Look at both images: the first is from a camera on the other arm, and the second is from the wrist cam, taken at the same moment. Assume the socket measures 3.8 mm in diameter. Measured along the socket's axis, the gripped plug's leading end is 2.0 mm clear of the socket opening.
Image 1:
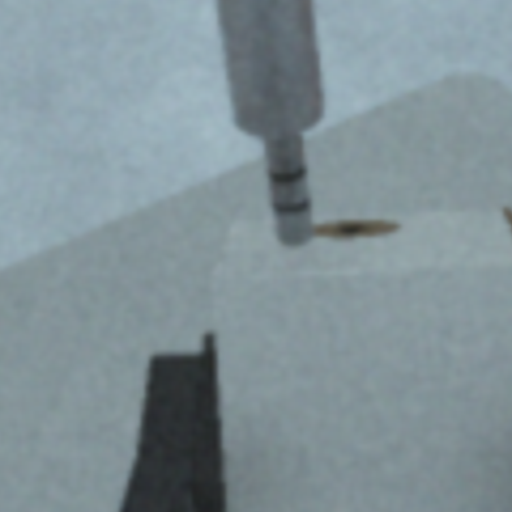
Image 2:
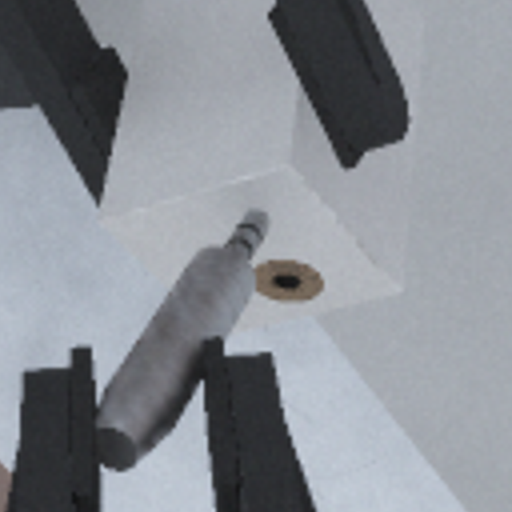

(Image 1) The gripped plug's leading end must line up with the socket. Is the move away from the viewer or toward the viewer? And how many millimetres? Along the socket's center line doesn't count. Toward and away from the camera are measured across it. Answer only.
away, 15 mm
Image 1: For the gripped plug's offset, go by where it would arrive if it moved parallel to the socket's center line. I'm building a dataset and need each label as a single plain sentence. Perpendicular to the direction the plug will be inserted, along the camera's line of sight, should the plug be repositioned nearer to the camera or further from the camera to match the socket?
It should be repositioned further from the camera.
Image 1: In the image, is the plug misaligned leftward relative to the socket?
Yes
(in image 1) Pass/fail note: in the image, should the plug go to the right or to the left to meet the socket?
To the right
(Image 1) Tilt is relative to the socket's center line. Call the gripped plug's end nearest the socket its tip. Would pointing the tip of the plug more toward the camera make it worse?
No
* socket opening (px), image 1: (353, 229)
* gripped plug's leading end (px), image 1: (295, 239)
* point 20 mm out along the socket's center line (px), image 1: (343, 33)
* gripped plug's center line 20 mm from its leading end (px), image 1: (271, 55)
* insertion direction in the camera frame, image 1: [0.03, 0.98, 0.21]
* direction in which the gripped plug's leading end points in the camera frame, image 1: [0.04, 0.79, 0.61]
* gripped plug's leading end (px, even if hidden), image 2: (258, 219)
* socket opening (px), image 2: (286, 281)
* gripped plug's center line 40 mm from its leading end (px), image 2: (143, 402)
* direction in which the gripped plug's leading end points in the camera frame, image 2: [0.30, -0.50, 0.81]
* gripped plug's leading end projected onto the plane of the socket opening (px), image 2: (260, 207)
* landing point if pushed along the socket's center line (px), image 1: (297, 260)
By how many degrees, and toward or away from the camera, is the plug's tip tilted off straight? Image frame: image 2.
22.5 degrees, away from the camera.
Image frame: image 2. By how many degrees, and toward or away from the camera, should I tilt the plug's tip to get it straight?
22.5 degrees, toward the camera.
